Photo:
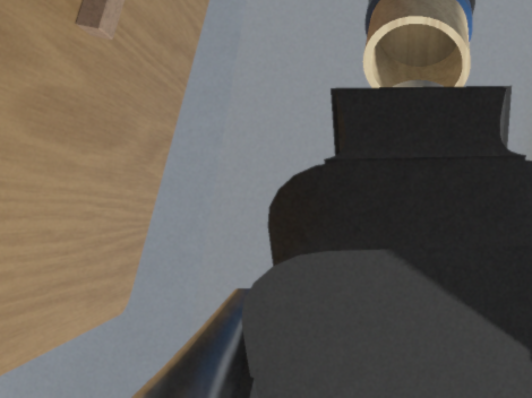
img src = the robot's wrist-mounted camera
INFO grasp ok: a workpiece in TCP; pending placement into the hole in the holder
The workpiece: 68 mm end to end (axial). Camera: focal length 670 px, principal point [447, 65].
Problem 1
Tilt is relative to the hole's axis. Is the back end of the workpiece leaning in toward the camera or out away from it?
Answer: toward

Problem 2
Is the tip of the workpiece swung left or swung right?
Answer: It's swung left.

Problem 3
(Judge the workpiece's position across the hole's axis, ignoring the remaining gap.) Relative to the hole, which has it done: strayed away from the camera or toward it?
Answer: away

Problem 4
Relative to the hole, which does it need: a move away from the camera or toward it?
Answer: toward

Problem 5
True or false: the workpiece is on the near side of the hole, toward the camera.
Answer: False

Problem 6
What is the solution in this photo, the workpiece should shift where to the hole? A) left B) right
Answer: A

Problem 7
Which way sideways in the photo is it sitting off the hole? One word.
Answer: right
